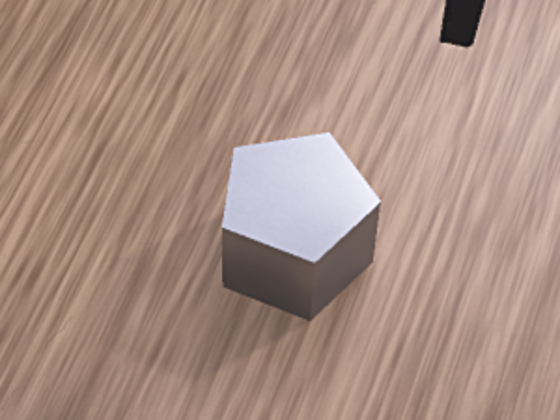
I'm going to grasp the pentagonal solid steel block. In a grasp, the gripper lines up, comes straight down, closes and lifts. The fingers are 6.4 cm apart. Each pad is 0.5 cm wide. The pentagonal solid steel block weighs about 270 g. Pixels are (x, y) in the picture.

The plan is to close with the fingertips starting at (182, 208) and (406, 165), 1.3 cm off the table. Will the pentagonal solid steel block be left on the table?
No
